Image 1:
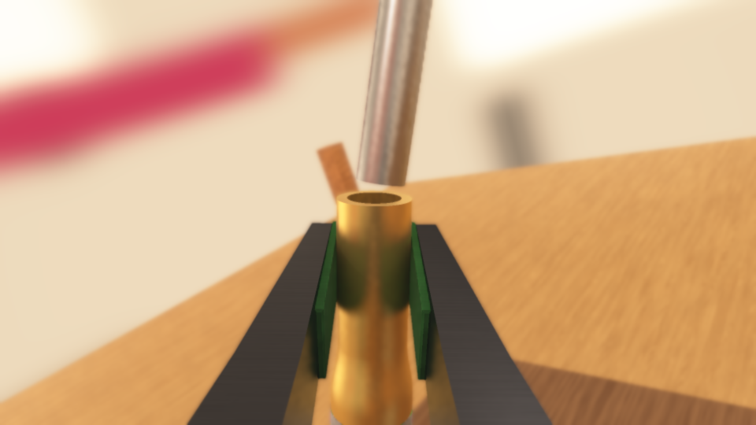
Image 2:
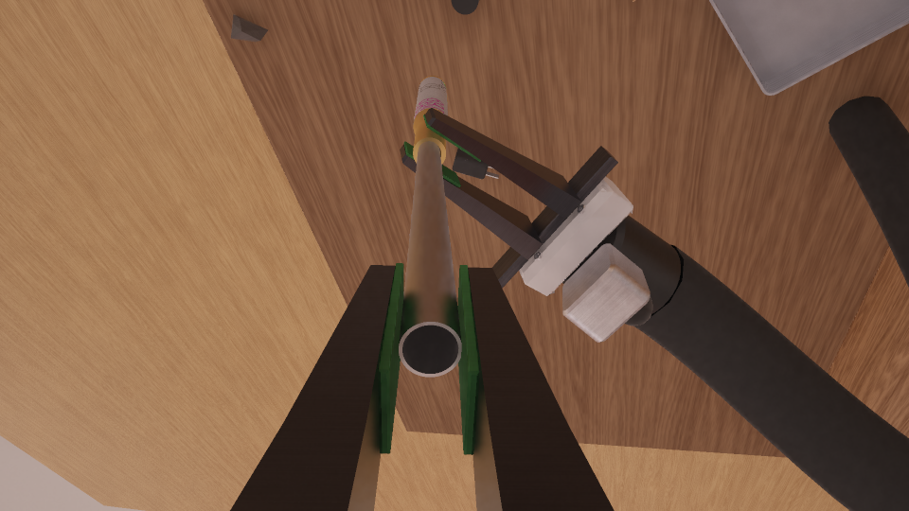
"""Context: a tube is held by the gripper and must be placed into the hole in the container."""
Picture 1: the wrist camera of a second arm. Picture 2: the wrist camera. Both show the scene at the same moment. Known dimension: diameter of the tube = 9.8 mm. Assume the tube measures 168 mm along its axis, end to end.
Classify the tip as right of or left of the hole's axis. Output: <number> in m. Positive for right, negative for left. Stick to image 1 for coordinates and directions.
0.0012

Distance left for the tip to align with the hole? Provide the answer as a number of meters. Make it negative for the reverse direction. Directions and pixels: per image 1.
0.0012

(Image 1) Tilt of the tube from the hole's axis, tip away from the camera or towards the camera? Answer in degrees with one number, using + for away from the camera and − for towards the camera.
-4

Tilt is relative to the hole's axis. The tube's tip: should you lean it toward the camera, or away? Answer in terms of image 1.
away

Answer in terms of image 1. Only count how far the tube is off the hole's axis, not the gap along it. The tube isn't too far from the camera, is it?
Yes, it is.
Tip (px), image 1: (380, 182)
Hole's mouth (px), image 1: (374, 197)
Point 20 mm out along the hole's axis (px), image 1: (375, 91)
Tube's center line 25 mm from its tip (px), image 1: (399, 49)
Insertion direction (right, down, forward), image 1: [-0.01, 0.97, 0.24]
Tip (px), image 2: (429, 152)
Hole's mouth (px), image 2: (429, 153)
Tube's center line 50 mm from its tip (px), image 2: (429, 177)
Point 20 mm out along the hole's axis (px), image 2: (428, 169)
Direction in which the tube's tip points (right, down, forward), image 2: [-0.04, -0.36, 0.93]
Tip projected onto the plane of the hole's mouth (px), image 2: (429, 150)
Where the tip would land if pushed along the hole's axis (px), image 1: (380, 196)

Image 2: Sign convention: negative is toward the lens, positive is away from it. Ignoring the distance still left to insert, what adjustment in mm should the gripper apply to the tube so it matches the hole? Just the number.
1.6

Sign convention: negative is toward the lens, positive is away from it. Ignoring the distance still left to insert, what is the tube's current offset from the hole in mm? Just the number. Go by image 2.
-1.6
